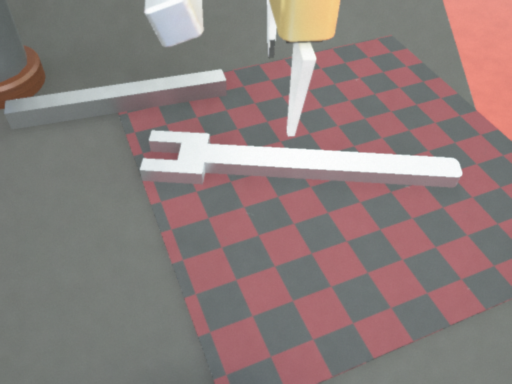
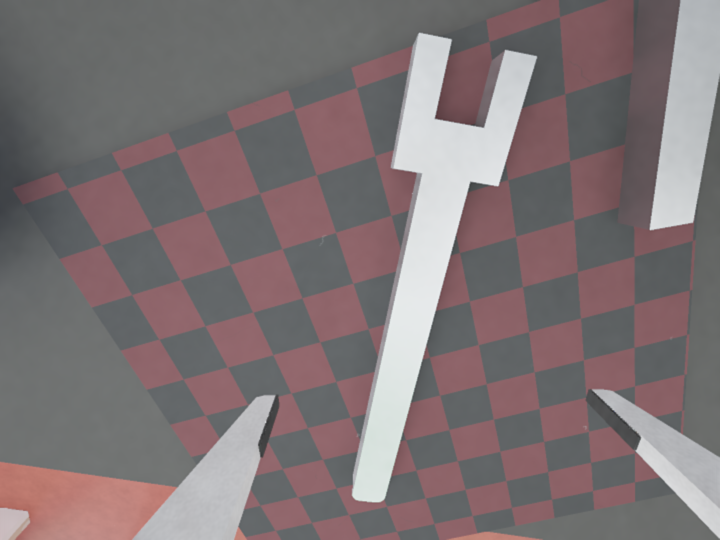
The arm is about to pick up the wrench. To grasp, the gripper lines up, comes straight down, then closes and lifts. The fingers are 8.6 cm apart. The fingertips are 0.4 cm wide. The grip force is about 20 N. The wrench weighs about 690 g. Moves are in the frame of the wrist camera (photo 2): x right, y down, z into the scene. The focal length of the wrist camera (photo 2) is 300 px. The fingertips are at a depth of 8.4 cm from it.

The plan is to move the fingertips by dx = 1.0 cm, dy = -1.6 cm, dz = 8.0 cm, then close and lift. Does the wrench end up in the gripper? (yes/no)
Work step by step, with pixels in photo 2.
Open fingertips: [337, 306] and [495, 303]
Their height above the table: 0.7 cm
Way in: clear.
The fingers overlap it by 0.6 cm from their tips.
Width at the pads: 2.2 cm
Once gripped, the pads press on it about 10° from head-on.
Weight: about 690 g
Center of mass: [411, 307], 0.2 cm horizontally from the middle of where it's gripped
The pads can hold that.
Answer: yes

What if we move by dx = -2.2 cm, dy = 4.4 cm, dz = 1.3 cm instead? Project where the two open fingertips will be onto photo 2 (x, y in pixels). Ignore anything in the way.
[223, 519] and [489, 514]

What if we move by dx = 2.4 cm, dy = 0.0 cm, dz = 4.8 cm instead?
[364, 352] and [559, 349]

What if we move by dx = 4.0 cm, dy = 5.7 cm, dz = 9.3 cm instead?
[388, 428] and [534, 425]

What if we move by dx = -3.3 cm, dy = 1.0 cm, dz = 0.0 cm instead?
[159, 436] and [467, 430]

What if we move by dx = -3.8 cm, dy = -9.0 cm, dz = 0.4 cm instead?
[153, 86] and [445, 81]

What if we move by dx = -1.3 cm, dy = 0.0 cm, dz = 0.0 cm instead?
[232, 400] and [539, 394]
